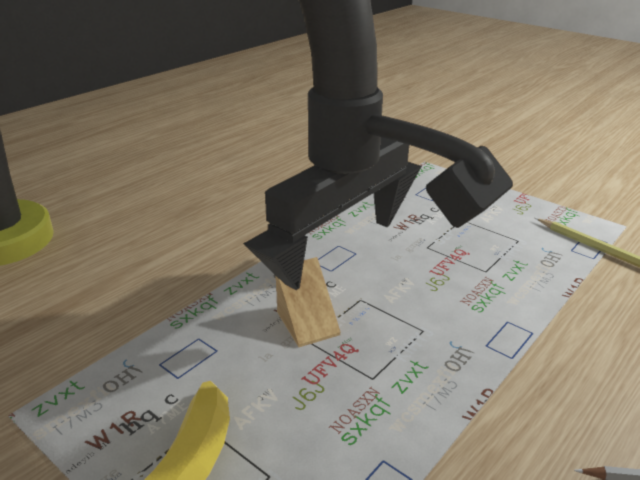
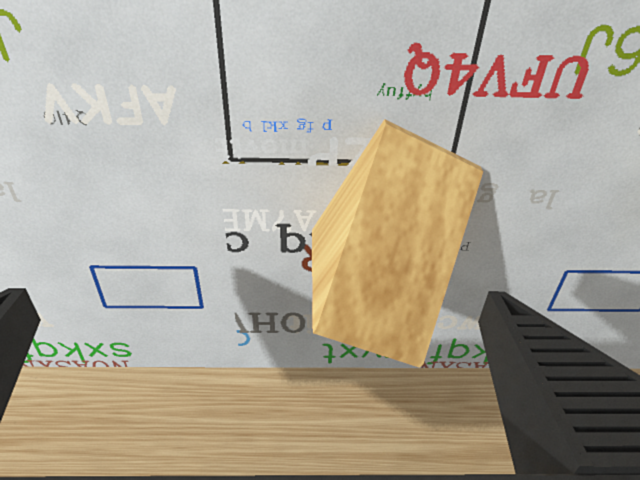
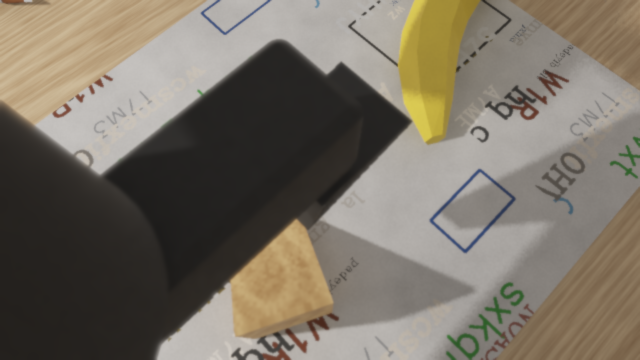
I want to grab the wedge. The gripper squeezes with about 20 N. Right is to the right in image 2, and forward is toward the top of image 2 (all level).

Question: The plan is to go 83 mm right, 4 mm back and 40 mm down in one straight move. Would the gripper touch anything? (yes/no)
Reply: yes
